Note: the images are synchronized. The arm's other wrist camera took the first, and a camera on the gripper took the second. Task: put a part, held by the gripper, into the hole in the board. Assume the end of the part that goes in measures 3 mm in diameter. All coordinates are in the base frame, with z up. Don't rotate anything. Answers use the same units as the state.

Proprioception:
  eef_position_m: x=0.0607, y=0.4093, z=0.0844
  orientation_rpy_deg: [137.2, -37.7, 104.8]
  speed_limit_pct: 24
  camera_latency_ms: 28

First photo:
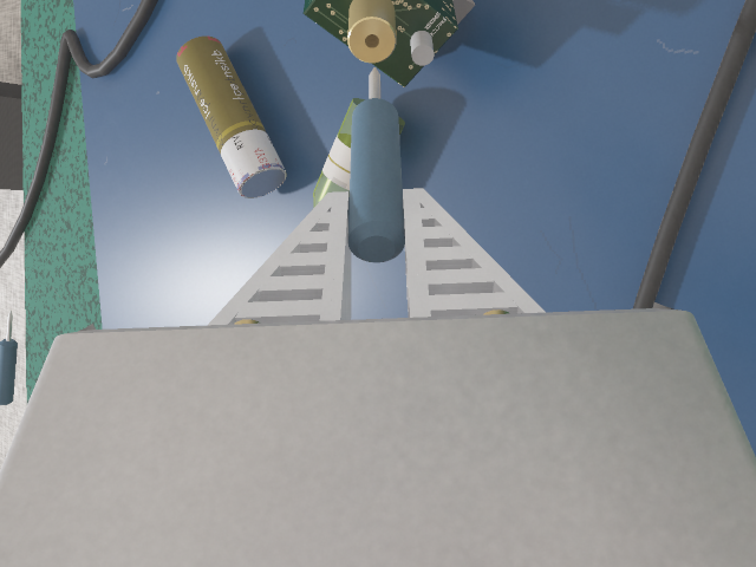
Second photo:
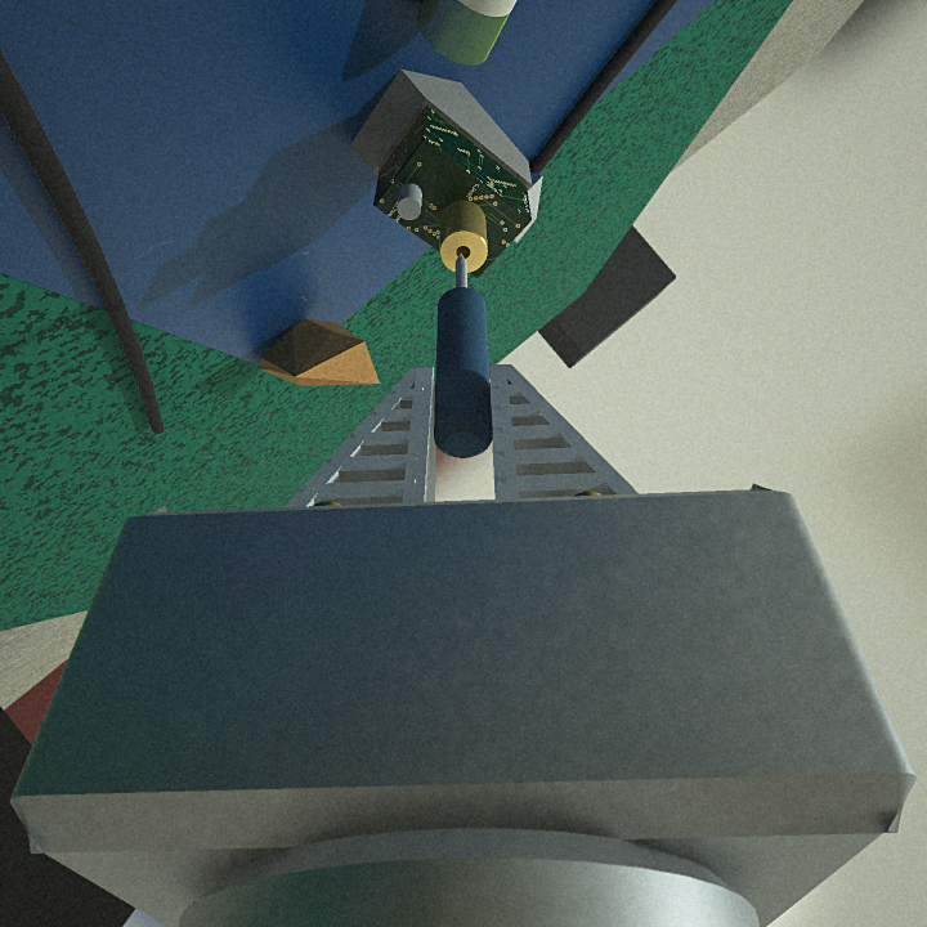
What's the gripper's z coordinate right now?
0.0844
